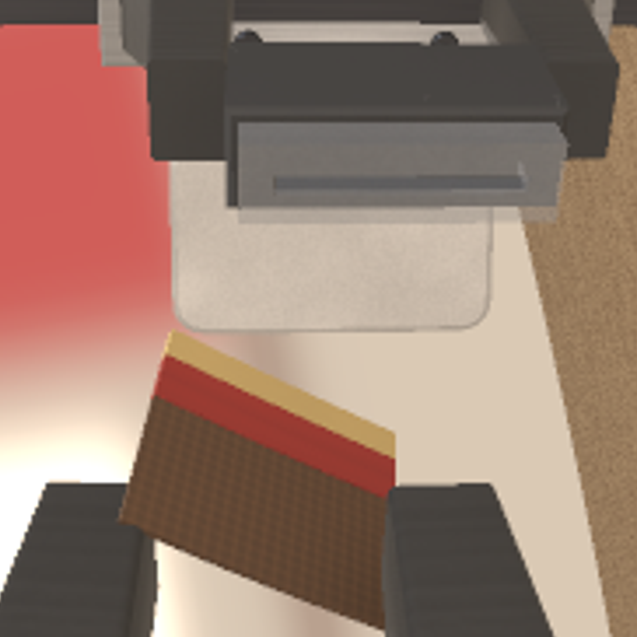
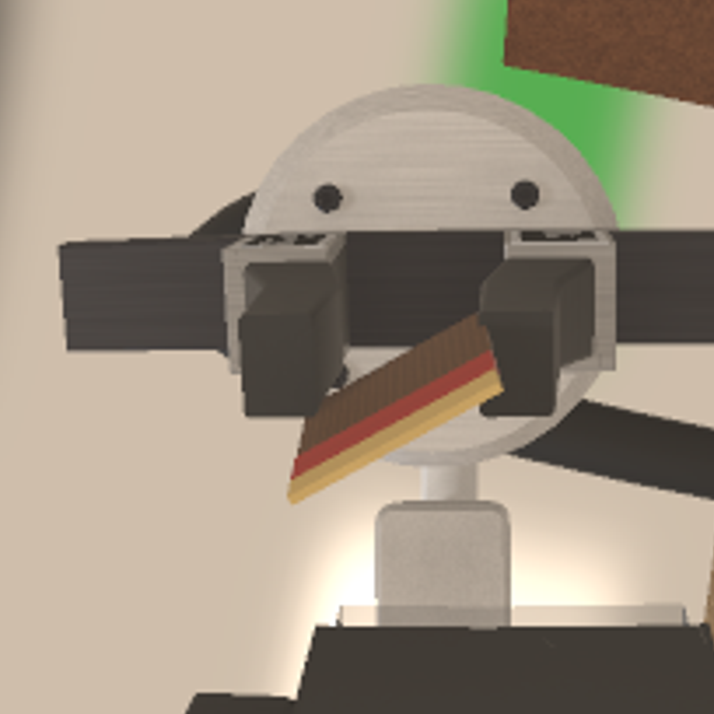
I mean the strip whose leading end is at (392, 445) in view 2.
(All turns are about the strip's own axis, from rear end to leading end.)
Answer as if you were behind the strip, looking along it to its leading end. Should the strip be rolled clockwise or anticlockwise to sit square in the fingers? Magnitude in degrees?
Anticlockwise, 28.2°
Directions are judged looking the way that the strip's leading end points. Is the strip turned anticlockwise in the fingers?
No
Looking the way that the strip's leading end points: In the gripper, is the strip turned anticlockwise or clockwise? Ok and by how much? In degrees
Clockwise, 28.2°
